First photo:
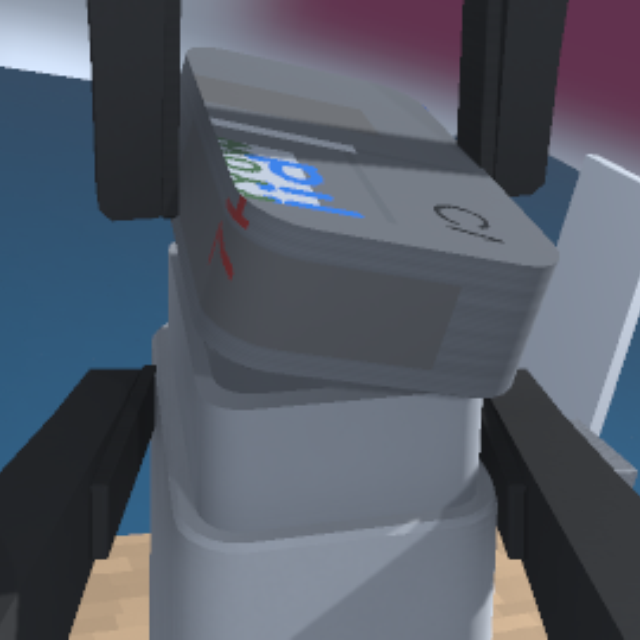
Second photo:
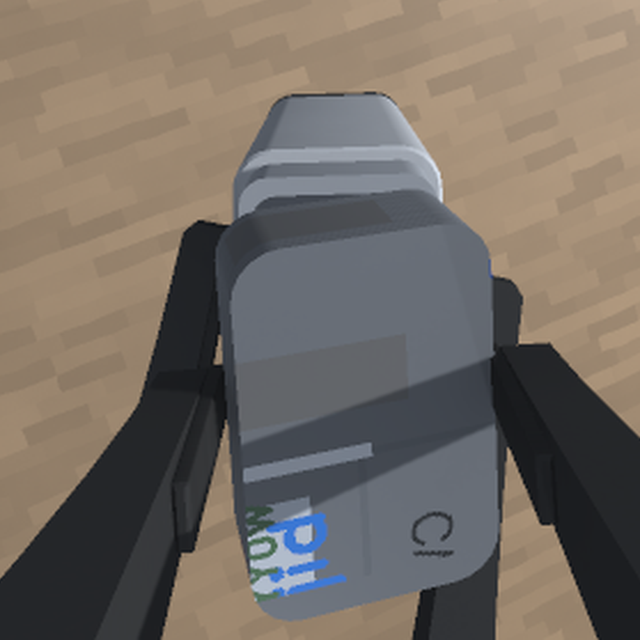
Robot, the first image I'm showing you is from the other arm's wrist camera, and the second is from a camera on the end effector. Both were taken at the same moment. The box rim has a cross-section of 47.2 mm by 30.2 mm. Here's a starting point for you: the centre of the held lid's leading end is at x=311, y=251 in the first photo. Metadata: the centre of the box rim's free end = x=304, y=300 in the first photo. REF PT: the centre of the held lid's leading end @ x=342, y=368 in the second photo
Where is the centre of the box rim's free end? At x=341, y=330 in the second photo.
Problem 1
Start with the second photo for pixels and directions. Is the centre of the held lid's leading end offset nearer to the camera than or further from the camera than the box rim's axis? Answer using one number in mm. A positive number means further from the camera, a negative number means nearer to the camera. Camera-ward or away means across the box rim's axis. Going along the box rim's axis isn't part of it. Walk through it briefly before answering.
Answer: The second photo: leading end at x=342, y=368, box rim at x=341, y=330
The first photo: leading end at x=311, y=251, box rim at x=304, y=300
Let g be the gap along the axis, d the offset away from the second photo's camera, and s the offset to the right in the second photo
s ≈ 0.0 mm
In the second photo it looks 5.2 mm out along the axis: 0.33 g + 0.95 d = 5.2
In the first photo it looks 5.6 mm out along the axis: 0.91 g - 0.39 d + 0.09 s = 5.6
Solving: g = 7.4 mm, d = 2.9 mm
Answer: +2.9
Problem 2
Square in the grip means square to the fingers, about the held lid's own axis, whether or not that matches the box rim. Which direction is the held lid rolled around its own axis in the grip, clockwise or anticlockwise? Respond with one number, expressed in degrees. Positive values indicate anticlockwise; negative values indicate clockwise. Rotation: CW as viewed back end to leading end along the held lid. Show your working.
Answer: Across its leading end, its midline runs from x=224, y=390 to x=454, y=347
Square in the fingers, that would run from x=224, y=392 to x=454, y=345
So it's rolled about 1° clockwise
Answer: -1
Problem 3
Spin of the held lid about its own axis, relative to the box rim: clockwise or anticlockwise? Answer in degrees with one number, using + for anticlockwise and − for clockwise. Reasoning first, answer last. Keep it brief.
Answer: Across its leading end, its midline runs from x=224, y=390 to x=454, y=347
Matched to the box rim, that would run from x=224, y=385 to x=454, y=352
So it's rolled about 2° anticlockwise
Answer: +2
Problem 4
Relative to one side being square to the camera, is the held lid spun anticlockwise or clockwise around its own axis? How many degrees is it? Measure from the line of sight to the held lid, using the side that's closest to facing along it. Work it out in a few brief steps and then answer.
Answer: Across its leading end, its midline runs from x=224, y=390 to x=454, y=347
Square to the camera, that would run from x=237, y=431 to x=444, y=307
So it's rolled about 23° clockwise
Answer: clockwise, 23 deg
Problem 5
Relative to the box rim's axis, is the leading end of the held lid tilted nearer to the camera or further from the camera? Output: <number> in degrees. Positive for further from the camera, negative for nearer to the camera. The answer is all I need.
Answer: -8
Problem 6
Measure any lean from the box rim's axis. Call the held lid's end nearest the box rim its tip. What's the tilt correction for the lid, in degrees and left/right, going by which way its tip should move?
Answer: 14° right
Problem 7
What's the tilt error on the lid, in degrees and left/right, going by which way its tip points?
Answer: 14° left
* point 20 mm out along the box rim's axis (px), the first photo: x=309, y=141
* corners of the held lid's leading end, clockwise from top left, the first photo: x=152, y=139, x=378, y=182, x=532, y=407, x=200, y=366
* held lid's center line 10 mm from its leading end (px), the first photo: x=336, y=175
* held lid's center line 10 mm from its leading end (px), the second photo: x=362, y=404
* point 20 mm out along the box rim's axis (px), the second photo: x=343, y=382
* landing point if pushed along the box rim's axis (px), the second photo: x=342, y=349
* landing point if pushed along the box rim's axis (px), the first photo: x=309, y=311
